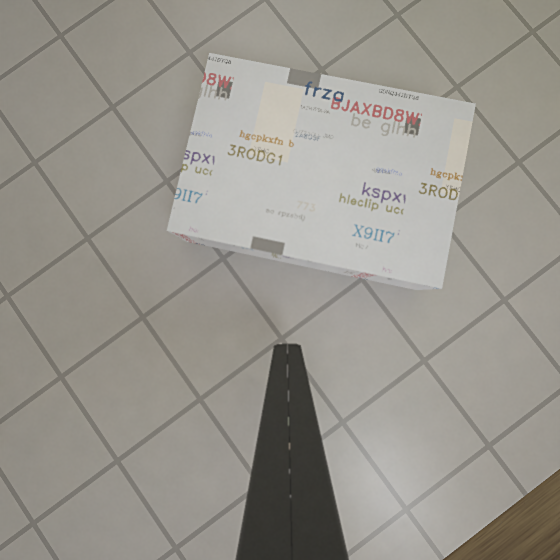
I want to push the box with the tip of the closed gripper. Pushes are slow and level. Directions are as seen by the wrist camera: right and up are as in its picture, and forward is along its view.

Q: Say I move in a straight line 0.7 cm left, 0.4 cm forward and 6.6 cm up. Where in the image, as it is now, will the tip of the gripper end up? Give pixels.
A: (269, 183)

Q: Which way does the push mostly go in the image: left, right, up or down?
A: up

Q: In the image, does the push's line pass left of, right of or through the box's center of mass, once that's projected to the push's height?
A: Left of it

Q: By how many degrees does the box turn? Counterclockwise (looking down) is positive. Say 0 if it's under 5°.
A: -22
